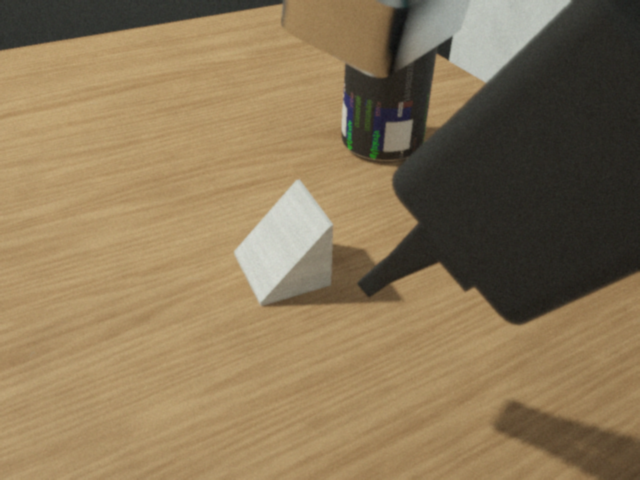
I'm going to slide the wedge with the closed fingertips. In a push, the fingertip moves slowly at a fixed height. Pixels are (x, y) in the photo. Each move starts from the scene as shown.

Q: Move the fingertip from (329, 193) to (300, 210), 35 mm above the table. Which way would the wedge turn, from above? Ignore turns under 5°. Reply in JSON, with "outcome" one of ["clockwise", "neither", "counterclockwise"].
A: {"outcome": "counterclockwise"}

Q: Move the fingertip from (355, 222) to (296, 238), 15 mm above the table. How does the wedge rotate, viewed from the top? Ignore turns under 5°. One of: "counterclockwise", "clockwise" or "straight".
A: counterclockwise

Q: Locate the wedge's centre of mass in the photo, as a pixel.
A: (291, 247)
